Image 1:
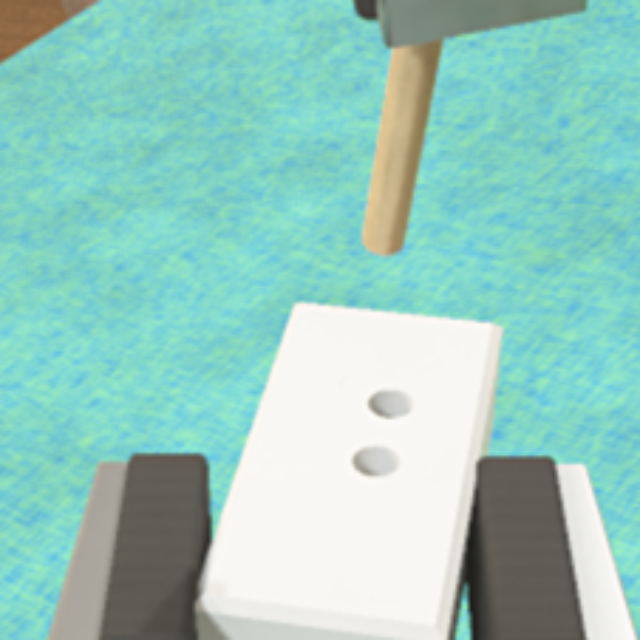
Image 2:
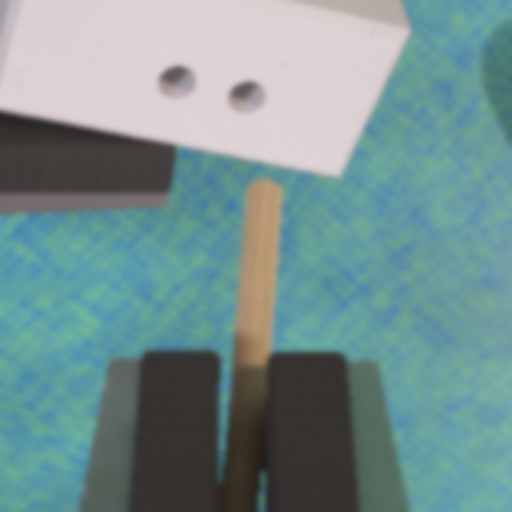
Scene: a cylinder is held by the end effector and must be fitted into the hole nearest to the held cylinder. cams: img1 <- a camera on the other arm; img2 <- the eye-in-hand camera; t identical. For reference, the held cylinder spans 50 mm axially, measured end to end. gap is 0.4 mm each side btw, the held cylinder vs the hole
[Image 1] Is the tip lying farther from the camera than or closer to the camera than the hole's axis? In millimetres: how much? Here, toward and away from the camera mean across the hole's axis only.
closer, 0.9 mm
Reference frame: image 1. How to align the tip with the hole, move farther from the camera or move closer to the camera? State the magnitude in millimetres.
farther, 0.9 mm
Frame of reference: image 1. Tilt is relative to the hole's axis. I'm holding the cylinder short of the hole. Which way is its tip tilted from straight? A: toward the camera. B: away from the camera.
B
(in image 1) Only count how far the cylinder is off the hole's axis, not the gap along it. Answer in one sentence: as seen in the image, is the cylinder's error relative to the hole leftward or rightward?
Its error is leftward.
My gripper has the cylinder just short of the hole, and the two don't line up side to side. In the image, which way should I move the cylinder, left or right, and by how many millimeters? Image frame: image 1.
Right, 1.3 mm
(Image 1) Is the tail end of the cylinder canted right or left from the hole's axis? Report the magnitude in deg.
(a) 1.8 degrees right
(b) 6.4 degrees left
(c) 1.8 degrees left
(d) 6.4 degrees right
d
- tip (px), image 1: (383, 240)
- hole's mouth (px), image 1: (390, 403)
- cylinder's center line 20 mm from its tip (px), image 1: (414, 63)
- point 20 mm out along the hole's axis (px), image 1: (396, 240)
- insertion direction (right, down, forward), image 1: [0.02, 0.69, 0.72]
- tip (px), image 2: (264, 191)
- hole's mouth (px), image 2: (247, 97)
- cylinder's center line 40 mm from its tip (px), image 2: (242, 464)
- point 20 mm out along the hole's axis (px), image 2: (268, 197)
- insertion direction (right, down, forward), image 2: [-0.12, -0.76, 0.64]
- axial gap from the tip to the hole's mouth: 20.6 mm
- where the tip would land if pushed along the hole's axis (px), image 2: (242, 88)
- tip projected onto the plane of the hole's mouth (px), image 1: (378, 408)
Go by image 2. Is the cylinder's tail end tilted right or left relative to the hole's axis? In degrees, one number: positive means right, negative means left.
-11.4
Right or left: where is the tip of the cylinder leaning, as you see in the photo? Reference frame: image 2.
right
